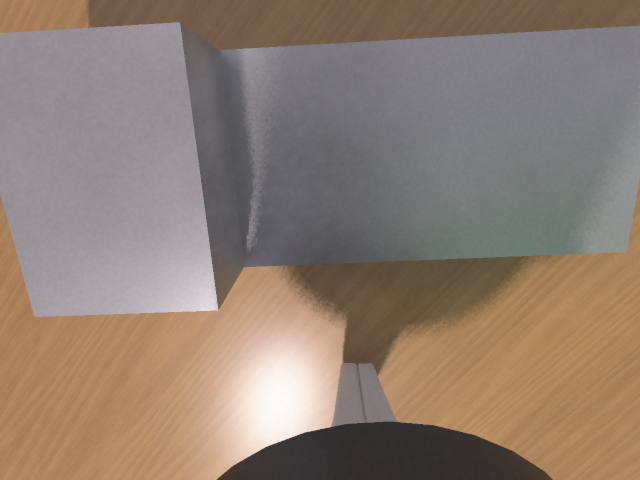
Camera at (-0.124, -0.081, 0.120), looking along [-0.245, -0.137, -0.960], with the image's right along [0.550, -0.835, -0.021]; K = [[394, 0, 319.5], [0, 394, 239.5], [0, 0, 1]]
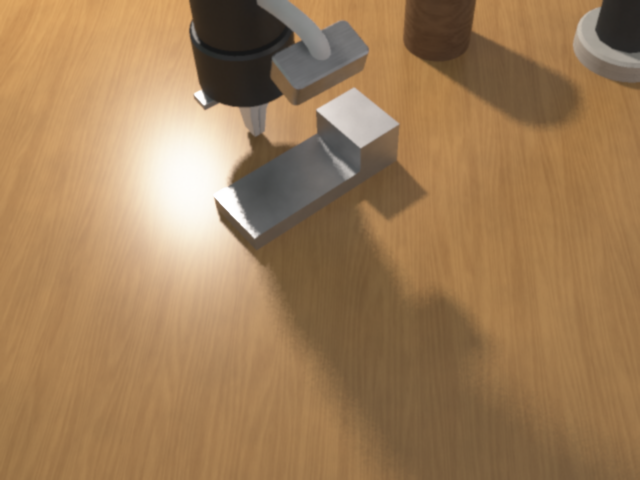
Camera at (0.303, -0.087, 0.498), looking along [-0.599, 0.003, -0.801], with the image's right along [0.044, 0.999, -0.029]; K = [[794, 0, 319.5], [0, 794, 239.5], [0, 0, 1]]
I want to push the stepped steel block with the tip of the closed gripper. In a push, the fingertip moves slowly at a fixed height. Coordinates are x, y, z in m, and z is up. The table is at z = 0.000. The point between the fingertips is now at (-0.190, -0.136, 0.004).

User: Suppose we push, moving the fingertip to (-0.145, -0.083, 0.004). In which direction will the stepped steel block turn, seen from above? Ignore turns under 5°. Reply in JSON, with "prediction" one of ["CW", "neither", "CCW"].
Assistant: {"prediction": "neither"}

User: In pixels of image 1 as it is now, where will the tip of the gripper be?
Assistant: (295, 189)
